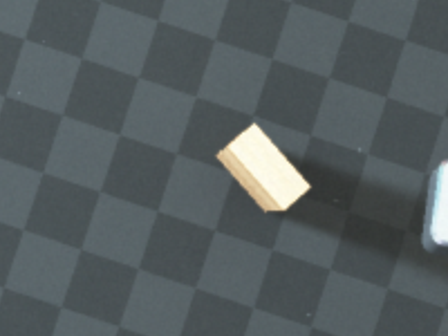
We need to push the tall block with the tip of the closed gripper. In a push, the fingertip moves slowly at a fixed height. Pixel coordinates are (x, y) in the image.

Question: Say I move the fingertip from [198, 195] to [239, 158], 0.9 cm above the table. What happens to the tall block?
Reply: It slides, and turns clockwise by about 25° (seen from above).
